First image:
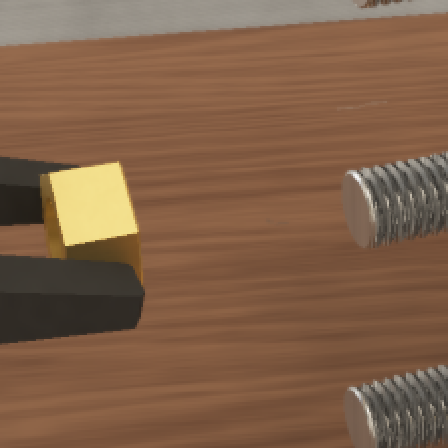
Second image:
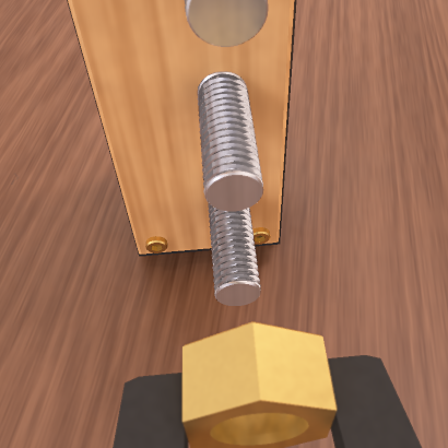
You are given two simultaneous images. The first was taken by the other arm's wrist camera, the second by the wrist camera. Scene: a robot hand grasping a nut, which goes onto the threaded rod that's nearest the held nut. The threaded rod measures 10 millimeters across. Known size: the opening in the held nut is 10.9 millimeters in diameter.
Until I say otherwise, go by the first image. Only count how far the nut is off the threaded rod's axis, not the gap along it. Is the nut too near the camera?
Yes
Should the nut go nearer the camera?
No
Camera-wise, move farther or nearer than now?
Farther
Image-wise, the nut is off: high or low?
High
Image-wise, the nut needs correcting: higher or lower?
Lower
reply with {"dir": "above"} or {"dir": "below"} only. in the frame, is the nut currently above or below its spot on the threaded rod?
{"dir": "above"}
